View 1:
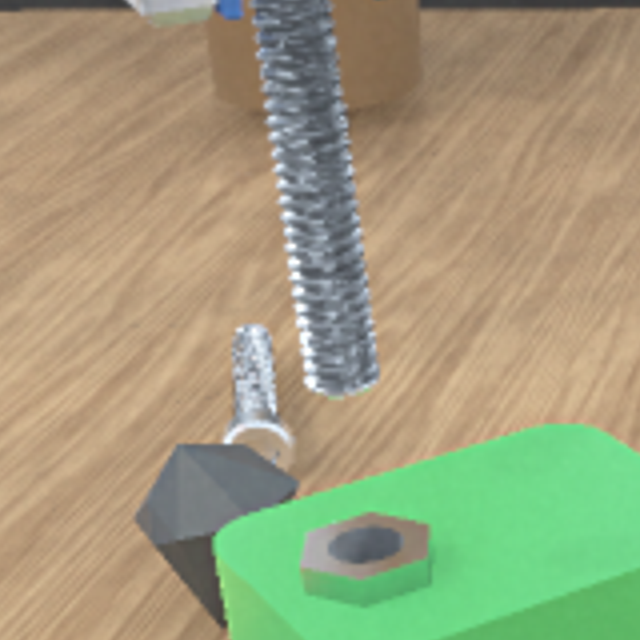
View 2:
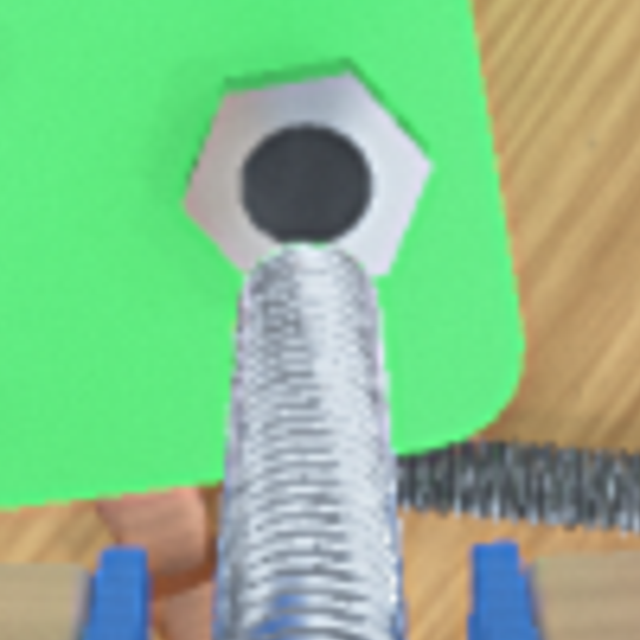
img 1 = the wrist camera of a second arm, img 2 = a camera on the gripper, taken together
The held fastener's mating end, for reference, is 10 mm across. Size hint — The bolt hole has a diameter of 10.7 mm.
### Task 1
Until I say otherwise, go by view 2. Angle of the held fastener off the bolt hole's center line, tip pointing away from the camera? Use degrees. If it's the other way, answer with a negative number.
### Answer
0

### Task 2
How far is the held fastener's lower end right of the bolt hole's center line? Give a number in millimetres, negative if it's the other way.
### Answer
0.0

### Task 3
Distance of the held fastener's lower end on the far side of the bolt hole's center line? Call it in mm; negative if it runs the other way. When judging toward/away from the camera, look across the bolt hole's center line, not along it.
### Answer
0.0
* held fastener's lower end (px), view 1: (343, 383)
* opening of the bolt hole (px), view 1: (366, 544)
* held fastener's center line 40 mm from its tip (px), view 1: (301, 75)
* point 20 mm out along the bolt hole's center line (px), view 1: (347, 411)
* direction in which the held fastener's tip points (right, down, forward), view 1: [0.04, 0.85, 0.53]
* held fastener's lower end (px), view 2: (307, 304)
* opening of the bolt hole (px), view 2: (306, 186)
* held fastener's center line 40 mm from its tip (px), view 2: (309, 595)
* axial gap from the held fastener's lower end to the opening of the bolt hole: 24.0 mm
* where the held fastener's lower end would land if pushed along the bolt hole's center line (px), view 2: (306, 186)
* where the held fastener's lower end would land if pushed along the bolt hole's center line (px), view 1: (366, 544)
